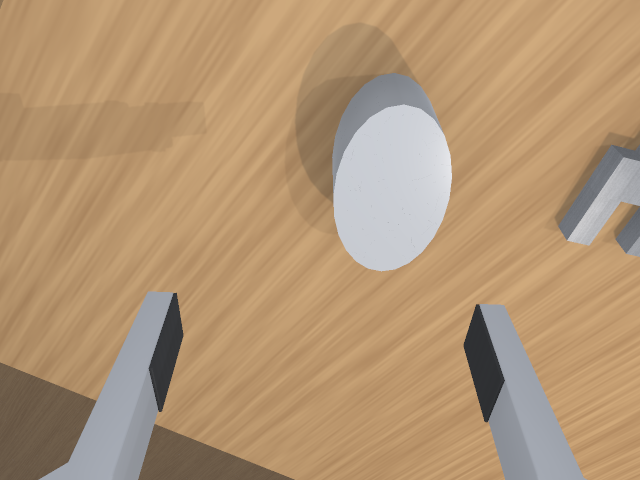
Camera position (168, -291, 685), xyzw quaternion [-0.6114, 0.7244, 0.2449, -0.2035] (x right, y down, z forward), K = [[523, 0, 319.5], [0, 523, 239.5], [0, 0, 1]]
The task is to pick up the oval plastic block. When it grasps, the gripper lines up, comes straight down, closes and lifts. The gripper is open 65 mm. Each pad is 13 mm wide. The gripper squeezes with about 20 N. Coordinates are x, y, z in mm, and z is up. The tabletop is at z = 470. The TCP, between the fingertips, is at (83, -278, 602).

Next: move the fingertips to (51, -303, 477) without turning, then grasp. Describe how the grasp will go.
It's held firmly, and lifts cleanly.
